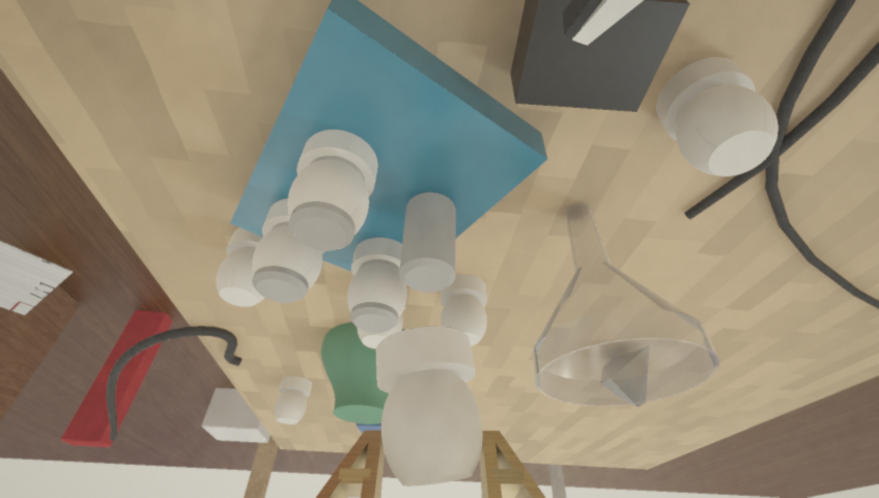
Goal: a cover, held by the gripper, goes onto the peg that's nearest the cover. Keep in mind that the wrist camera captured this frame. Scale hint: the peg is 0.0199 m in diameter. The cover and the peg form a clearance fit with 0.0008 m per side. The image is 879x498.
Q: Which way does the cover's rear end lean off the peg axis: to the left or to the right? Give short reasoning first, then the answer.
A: Leading end at (423, 345)
30 mm back along its center line: (435, 463)
If it were straight, that would be at (416, 462)
The difference has a component of 19.1 px to the right
At about 4.17 px/mm, that's 19.1 / 4.17 = 4.6 mm
Its rear end leans asin(4.6 / 30) = 9° that way, so its leading end points to the left
Answer: Right
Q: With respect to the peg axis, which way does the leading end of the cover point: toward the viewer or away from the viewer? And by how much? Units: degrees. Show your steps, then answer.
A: If it were straight, the cover would be seen about 64° from end-on
It's seen about 68° from end-on
Its rear end leans 68 - 64 = 4° away from the viewer, so its leading end points toward the viewer
Answer: 4 degrees toward
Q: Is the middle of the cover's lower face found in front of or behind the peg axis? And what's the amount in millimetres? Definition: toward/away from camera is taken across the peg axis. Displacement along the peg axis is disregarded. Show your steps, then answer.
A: Leading end at (423, 345), peg at (427, 279)
Gap along the axis ≈ 29.7 mm
Pushed straight on, it lands at (427, 262)
Its miss has a component of 17.2 px toward the viewer
Scale that way ≈ 1.74 px/mm
Offset = 17.2 / 1.74 = 9.9 mm
Answer: 9.9 mm in front
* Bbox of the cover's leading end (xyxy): [376, 325, 469, 362]
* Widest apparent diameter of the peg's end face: 45 px
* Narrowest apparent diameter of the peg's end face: 26 px
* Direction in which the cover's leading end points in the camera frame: [-0.13, -0.81, 0.57]
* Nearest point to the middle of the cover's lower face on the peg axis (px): (423, 360)
